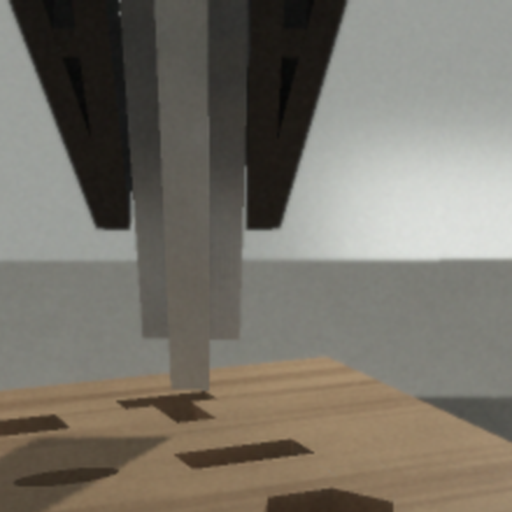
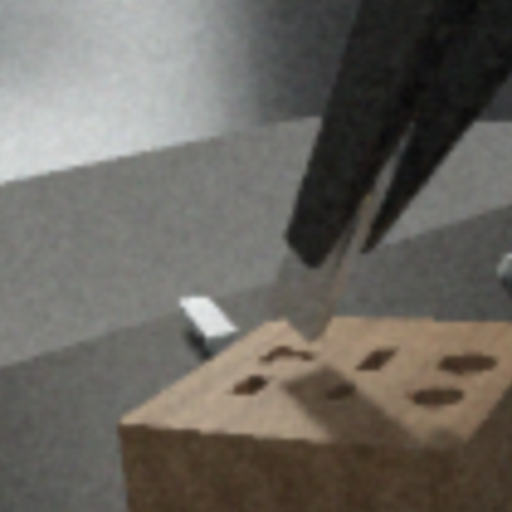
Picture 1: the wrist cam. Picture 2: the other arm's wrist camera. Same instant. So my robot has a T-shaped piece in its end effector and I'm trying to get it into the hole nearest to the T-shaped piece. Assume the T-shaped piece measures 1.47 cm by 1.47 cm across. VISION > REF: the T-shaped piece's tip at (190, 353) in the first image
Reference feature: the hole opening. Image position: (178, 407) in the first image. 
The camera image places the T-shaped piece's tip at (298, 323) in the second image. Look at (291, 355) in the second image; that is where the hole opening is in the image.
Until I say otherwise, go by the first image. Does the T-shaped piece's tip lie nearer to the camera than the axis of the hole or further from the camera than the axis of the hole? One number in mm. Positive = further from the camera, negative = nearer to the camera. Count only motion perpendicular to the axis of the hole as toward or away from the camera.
-1.7

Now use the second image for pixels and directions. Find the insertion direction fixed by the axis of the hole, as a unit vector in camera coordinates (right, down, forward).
[0.10, 0.97, 0.20]

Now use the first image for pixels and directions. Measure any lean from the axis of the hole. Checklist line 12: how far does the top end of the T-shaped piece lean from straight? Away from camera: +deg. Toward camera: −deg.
-33°

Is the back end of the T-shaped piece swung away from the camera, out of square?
No

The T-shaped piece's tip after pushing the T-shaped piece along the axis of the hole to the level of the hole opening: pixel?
(191, 410)

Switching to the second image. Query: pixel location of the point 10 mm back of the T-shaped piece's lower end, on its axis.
(309, 296)

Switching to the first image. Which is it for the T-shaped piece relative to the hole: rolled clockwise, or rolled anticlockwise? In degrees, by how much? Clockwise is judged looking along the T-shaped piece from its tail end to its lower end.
23 degrees clockwise

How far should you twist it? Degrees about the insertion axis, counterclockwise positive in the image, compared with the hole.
+23

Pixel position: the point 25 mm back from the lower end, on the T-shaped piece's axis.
(188, 215)

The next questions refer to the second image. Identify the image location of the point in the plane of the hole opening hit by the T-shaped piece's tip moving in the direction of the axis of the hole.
(301, 354)

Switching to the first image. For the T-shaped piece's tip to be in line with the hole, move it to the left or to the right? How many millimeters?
2.1 mm left

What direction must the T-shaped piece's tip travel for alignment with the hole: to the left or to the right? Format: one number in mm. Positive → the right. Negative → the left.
-2.1

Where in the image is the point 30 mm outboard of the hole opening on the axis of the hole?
(174, 200)

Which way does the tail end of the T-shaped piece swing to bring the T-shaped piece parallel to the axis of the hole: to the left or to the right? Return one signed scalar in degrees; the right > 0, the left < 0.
0

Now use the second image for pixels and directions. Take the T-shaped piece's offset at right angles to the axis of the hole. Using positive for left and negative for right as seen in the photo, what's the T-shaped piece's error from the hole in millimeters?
-2.7 mm
